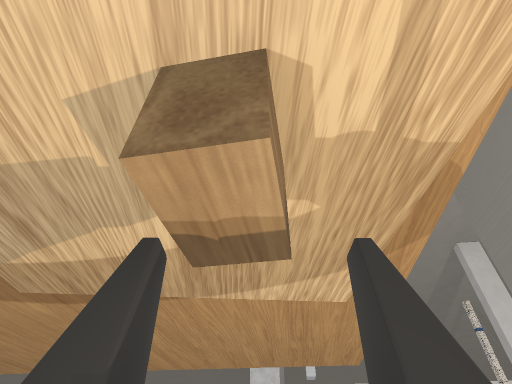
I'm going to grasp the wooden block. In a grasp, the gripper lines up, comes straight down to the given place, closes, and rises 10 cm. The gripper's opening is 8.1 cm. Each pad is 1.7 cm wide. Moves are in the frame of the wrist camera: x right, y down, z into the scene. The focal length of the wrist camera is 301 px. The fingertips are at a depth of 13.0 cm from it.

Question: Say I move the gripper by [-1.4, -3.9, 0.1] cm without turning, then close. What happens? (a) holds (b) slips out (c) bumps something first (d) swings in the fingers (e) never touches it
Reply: a

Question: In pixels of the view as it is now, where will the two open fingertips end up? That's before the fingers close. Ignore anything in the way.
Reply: [130, 156] and [316, 156]

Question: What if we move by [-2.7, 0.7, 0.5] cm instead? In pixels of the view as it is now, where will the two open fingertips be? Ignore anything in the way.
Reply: [105, 260] and [285, 260]

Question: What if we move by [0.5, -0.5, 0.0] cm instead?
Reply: [174, 235] and [362, 236]

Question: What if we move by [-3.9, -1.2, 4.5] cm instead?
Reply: [120, 211] and [259, 211]
